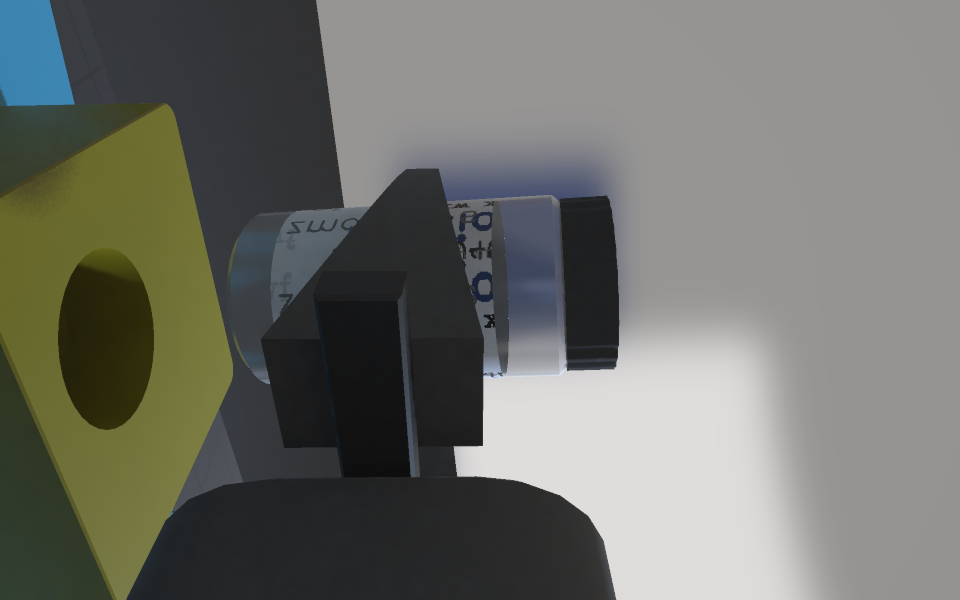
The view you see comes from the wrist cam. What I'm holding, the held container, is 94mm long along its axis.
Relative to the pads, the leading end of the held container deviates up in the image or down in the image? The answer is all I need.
Down

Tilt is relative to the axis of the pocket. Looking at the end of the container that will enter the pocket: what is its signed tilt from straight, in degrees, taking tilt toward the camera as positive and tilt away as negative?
-10°

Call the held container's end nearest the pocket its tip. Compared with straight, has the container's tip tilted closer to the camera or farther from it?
Farther from the camera.

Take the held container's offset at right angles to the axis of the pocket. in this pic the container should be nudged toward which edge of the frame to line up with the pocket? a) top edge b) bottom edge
b

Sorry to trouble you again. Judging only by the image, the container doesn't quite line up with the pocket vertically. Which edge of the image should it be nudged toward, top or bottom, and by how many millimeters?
Bottom, 9 mm

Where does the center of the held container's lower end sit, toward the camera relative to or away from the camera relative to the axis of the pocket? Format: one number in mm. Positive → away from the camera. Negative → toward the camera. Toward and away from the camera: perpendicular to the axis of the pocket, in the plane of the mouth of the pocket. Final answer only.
2

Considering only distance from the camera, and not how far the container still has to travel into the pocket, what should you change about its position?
Move it closer to the camera
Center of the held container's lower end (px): (266, 299)
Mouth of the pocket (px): (112, 338)
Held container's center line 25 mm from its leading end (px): (354, 294)
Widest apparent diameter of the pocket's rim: 182 px
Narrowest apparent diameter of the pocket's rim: 95 px
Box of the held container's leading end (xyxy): [226, 221, 298, 376]
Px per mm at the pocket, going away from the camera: 1.9
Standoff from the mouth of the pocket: 40 mm
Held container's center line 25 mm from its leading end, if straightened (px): (357, 295)
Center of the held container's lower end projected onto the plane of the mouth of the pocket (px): (116, 304)
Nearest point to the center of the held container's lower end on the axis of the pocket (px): (265, 331)
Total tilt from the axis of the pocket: 10°
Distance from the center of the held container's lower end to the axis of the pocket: 9 mm
